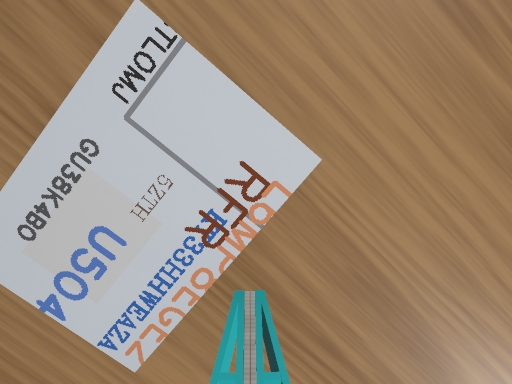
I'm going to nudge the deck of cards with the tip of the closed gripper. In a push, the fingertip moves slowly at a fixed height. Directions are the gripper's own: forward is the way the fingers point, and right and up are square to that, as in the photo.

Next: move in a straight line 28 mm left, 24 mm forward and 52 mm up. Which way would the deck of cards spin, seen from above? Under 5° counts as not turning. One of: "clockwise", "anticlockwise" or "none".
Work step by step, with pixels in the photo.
The push goes from [249, 302] to [165, 149].
In the photo, it goes mostly up.
The center of mass is at [145, 200].
The push's line passes right of the center of mass.
Pushing up, right of the center of mass, turns it counterclockwise.
Answer: anticlockwise

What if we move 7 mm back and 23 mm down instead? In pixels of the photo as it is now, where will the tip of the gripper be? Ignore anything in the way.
[249, 351]
